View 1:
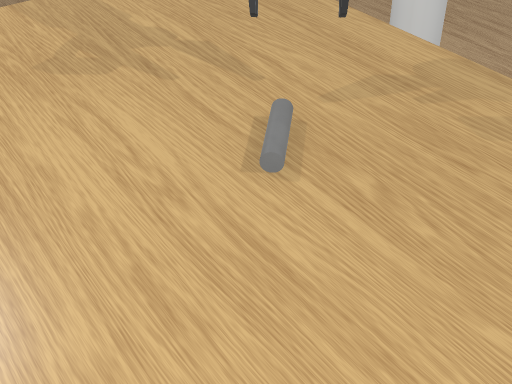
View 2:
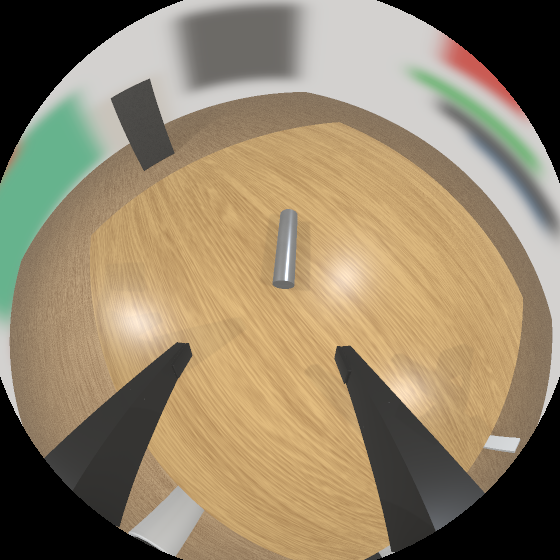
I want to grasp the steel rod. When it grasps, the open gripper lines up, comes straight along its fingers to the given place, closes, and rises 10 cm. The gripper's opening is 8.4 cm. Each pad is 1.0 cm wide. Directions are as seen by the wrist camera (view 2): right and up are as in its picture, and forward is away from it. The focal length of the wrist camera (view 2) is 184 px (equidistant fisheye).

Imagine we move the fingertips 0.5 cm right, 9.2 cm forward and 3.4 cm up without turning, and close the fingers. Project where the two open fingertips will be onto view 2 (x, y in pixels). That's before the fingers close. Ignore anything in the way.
(233, 286) and (314, 286)

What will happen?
It slips out as the fingers close.
